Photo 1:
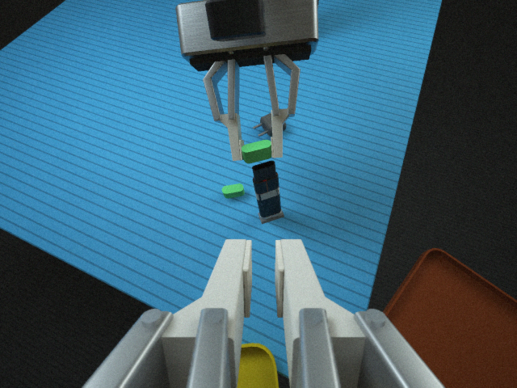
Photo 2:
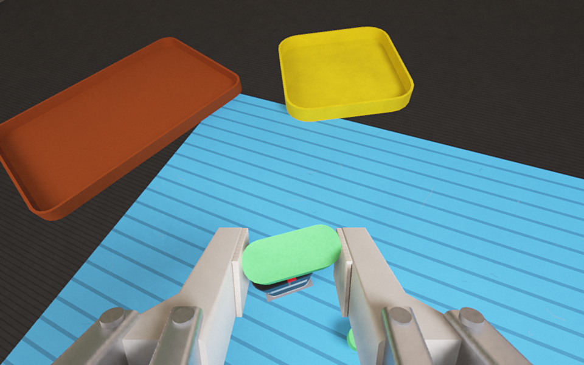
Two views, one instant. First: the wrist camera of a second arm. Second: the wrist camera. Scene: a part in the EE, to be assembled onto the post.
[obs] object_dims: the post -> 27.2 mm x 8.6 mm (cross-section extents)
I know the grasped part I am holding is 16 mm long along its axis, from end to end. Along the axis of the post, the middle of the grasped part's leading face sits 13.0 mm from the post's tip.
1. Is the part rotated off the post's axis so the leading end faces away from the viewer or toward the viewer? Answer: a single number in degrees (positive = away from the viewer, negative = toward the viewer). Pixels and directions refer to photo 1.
-2.9

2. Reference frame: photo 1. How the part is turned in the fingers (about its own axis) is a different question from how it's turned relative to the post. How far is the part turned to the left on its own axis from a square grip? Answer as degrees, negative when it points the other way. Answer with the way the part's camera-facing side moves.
-14.8

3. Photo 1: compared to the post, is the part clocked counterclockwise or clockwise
clockwise

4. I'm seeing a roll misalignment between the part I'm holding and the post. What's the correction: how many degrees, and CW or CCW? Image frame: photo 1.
3.6° CCW

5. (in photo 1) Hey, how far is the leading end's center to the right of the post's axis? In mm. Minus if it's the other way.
-4.4

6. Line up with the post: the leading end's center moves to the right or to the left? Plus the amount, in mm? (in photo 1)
right, 4.4 mm

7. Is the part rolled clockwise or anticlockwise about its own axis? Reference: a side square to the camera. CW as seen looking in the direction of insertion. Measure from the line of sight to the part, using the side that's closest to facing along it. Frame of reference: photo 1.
anticlockwise
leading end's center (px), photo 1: (258, 157)
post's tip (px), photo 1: (263, 165)
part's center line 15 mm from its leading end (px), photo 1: (256, 146)
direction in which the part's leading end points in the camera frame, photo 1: [0.11, 0.63, 0.77]
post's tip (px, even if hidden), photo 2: (281, 263)
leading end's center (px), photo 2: (291, 258)
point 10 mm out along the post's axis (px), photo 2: (280, 259)
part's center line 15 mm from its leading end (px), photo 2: (291, 253)
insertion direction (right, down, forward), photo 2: [0.01, 0.39, 0.92]
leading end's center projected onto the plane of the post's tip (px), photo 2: (292, 263)
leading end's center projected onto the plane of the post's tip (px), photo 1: (259, 165)

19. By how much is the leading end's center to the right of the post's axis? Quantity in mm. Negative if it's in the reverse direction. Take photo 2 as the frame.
4.4

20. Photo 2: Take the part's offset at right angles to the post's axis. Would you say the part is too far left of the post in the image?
No
